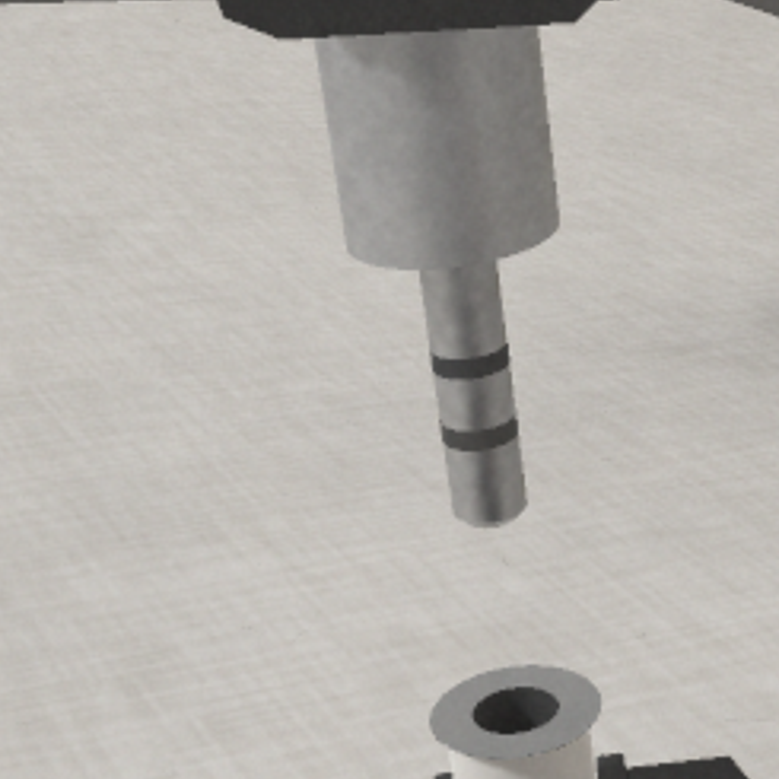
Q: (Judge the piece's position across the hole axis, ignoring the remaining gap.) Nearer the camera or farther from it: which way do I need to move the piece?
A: Nearer the camera.
